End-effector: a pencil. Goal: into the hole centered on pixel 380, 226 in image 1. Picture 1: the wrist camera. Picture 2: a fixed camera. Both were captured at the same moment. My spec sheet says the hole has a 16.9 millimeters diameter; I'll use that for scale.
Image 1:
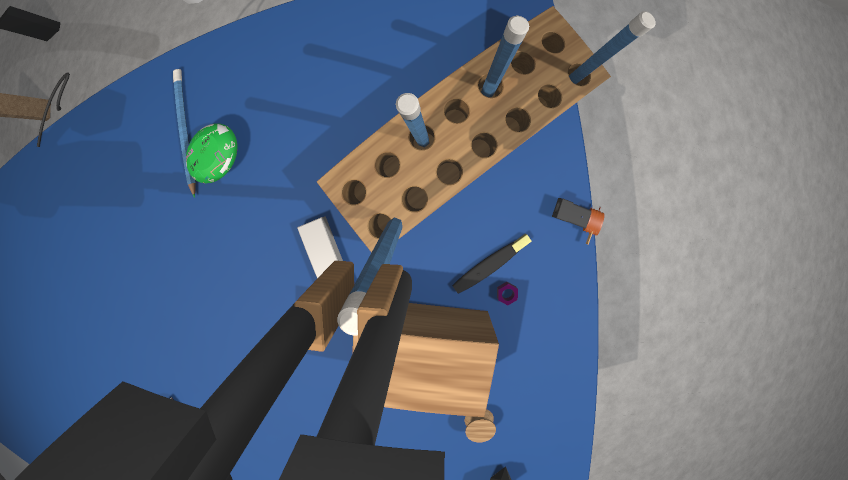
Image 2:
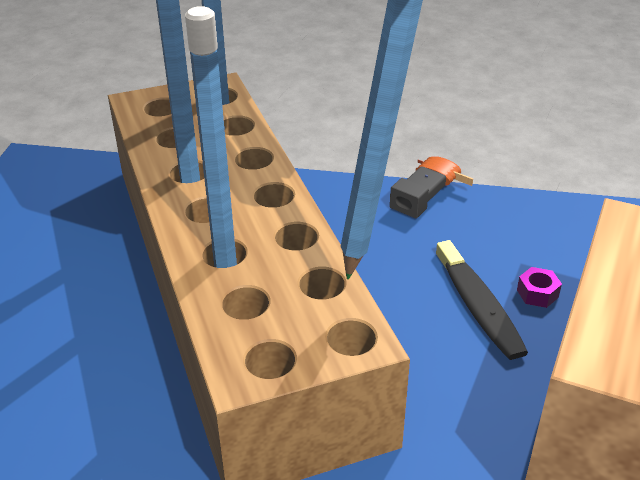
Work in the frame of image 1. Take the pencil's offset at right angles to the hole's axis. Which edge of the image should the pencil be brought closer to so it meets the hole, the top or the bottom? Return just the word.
bottom

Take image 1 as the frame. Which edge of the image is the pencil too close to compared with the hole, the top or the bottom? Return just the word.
top

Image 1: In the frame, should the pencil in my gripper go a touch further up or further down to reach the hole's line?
down

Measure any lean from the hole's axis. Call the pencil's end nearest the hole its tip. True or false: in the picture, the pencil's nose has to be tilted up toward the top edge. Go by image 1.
False

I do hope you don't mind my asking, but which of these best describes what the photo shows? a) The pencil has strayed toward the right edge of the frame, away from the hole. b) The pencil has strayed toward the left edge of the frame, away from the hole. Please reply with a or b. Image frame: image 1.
a
